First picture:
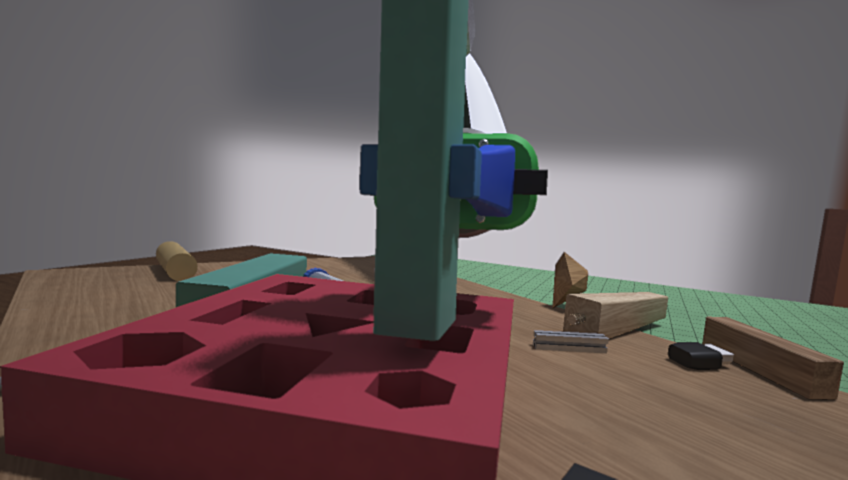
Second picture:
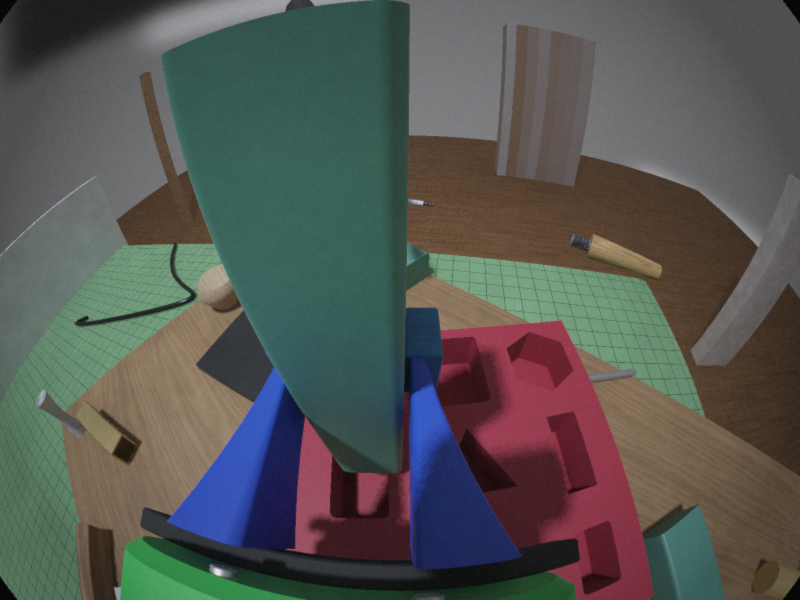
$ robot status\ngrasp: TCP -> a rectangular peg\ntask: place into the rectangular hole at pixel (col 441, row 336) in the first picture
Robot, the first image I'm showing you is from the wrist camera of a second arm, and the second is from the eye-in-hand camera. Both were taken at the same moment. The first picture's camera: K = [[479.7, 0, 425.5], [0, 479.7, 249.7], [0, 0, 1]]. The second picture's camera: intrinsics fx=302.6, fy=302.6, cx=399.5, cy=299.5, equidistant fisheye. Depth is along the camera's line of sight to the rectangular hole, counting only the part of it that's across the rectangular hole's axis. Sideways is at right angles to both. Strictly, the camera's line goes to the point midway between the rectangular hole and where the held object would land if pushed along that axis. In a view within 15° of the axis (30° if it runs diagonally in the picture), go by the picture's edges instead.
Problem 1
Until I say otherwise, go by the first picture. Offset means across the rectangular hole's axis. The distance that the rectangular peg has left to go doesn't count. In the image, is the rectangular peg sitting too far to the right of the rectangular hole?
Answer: No
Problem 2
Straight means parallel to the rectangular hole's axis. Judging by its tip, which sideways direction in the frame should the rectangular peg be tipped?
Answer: Left
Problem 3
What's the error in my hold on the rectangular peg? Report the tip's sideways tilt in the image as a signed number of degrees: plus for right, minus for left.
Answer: 1.6°
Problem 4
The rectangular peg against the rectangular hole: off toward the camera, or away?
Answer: toward the camera
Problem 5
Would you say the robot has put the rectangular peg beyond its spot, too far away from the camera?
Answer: No
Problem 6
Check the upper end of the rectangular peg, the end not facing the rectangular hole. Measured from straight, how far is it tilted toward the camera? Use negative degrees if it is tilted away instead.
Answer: -2.2°
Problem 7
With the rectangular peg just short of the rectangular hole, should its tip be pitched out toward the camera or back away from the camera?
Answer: Back away from the camera
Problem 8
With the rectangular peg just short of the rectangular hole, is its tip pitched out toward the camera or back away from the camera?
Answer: Out toward the camera
